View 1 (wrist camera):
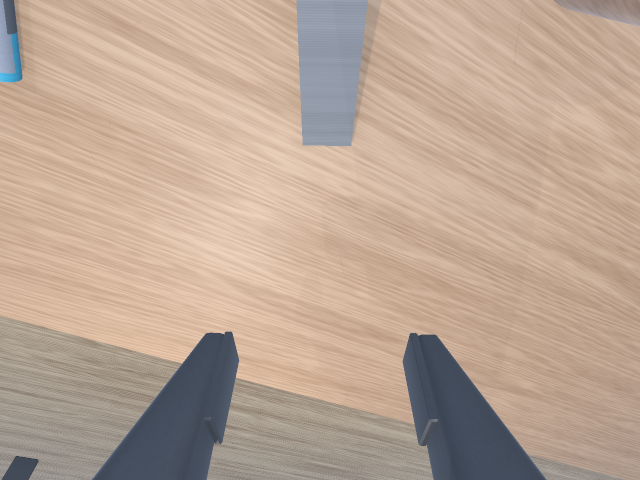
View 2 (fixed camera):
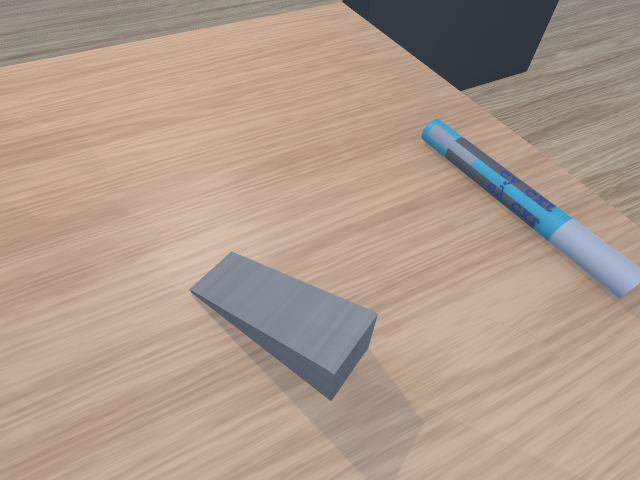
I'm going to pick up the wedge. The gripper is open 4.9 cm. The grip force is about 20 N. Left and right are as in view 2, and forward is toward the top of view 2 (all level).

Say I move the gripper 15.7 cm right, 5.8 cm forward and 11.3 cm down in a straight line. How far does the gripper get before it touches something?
All the way
